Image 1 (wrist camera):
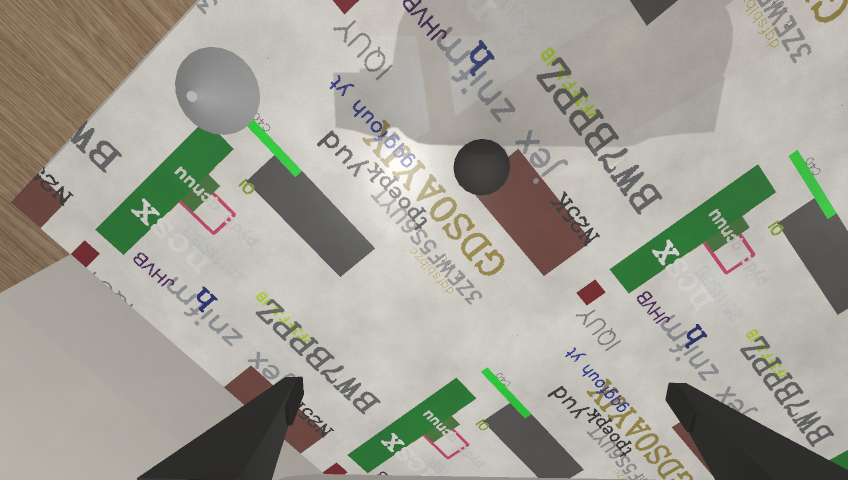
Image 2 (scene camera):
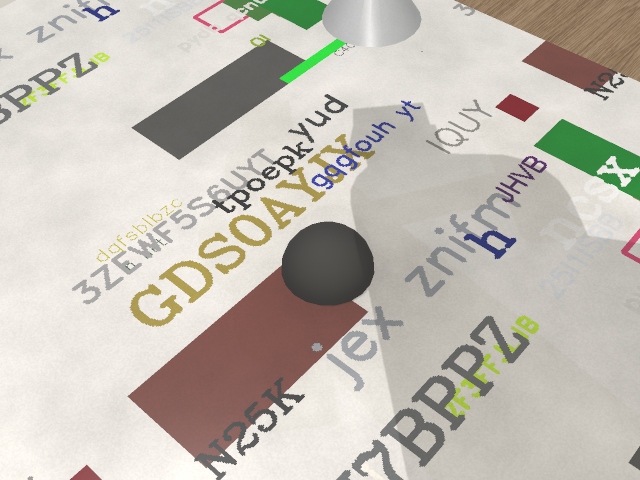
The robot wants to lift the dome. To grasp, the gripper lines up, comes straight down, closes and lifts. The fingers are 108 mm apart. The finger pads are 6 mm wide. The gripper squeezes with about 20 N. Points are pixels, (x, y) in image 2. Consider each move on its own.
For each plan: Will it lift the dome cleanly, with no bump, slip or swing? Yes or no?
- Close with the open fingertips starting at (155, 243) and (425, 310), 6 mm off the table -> No
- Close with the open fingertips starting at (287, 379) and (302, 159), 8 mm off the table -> No
